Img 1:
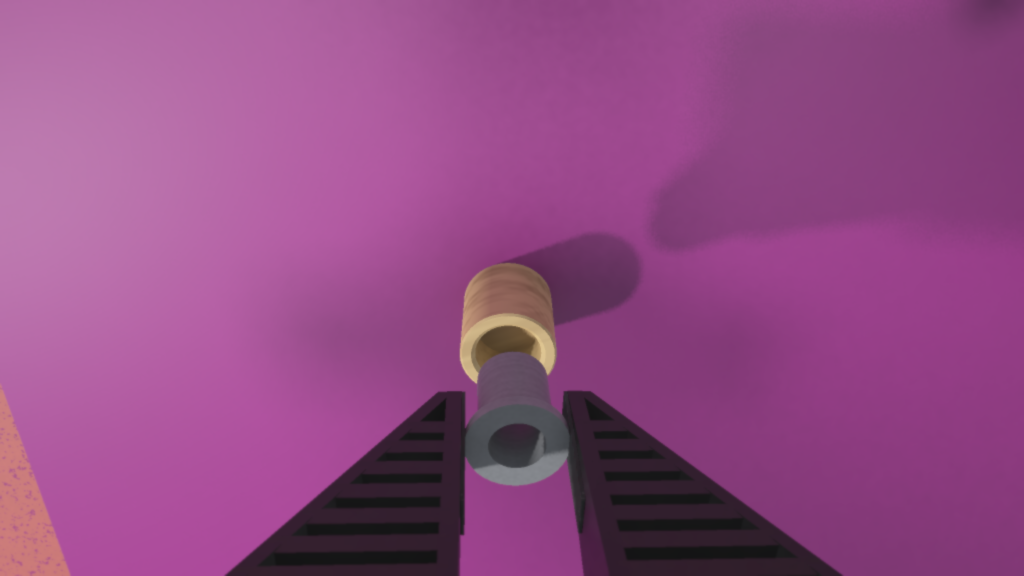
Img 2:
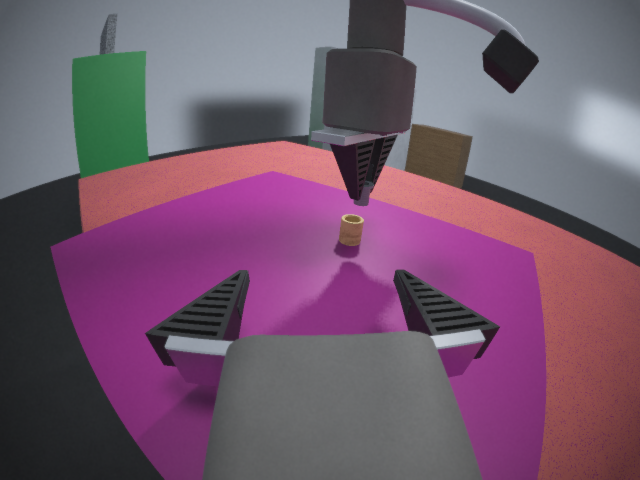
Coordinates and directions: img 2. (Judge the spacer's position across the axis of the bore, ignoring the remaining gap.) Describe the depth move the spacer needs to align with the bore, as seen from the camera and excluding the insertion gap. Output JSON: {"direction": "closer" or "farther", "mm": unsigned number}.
{"direction": "farther", "mm": 2.8}
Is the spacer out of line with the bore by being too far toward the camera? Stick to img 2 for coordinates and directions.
Yes
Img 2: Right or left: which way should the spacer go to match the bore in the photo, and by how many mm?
Left, 4.9 mm
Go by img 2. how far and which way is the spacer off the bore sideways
4.9 mm right
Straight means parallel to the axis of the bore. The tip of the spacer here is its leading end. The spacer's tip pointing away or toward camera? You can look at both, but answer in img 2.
away
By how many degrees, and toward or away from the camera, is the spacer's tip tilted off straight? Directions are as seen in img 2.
1.8 degrees, away from the camera.
